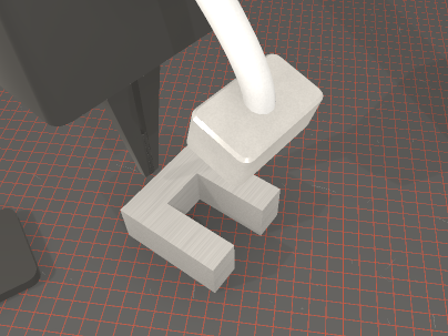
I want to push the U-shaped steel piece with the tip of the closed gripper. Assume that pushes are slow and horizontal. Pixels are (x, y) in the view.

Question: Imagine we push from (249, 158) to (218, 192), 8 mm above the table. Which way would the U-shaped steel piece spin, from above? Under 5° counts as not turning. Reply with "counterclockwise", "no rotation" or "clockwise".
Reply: no rotation
